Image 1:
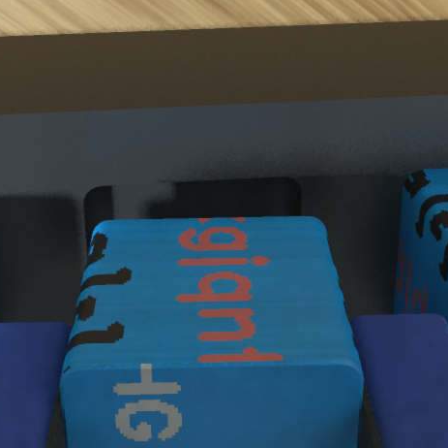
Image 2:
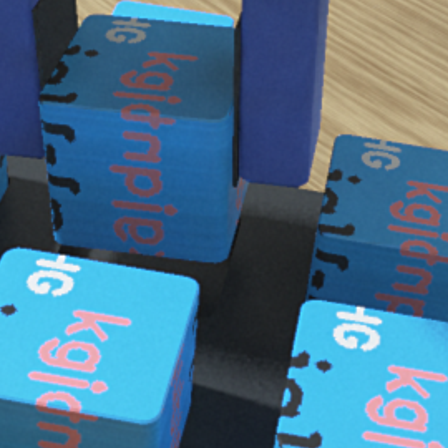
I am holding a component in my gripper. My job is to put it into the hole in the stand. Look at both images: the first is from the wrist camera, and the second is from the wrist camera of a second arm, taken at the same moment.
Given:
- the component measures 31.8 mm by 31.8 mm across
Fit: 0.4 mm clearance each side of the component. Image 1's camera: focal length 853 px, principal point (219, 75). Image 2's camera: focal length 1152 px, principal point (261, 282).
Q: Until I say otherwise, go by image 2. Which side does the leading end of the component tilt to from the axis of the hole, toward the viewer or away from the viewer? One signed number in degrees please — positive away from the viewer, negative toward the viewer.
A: -1

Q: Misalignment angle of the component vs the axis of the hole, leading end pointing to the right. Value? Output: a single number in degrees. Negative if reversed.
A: 4

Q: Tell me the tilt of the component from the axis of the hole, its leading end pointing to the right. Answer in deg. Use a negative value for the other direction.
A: 4

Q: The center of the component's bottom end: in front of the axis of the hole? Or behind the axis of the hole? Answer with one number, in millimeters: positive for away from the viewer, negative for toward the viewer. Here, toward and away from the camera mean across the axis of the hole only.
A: 0.5

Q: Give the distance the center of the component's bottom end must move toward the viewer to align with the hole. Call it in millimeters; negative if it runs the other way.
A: 0.5

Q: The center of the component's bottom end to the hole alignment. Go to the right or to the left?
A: Left
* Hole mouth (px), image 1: (195, 275)
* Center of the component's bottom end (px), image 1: (210, 314)
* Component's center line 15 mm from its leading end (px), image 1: (212, 388)
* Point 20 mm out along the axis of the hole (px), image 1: (204, 361)
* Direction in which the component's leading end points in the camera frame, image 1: [-0.02, -0.36, 0.93]
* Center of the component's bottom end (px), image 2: (157, 202)
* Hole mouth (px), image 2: (146, 249)
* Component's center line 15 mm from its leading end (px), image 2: (154, 135)
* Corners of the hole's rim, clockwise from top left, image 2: (87, 187), (243, 214), (213, 320), (40, 289)
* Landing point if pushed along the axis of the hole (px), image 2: (155, 248)
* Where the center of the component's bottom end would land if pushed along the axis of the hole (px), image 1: (205, 269)

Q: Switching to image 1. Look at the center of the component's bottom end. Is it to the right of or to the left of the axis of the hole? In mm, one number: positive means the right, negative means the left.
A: 1.6

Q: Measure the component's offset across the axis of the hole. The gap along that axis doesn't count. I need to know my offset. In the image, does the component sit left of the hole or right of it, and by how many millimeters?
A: Right of it, 1.6 mm
